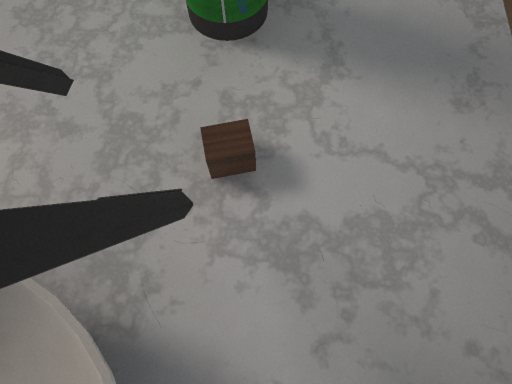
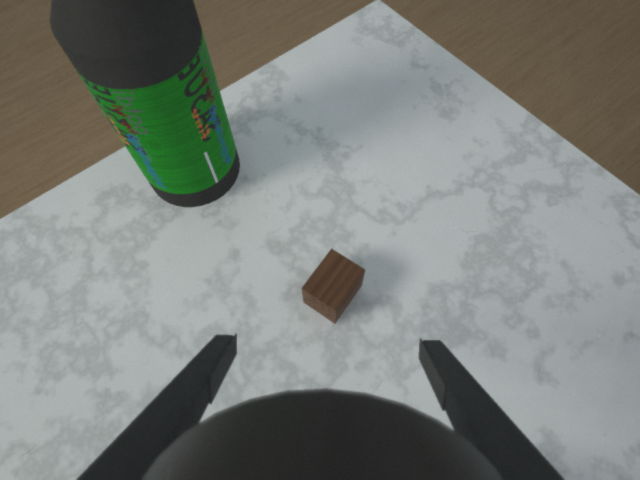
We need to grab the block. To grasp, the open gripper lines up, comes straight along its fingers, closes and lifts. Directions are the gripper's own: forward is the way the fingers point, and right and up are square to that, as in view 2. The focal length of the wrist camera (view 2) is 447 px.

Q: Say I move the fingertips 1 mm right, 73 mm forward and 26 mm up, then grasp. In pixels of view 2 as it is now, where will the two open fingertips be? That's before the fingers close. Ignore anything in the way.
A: (269, 236) and (395, 239)

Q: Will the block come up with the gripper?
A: No
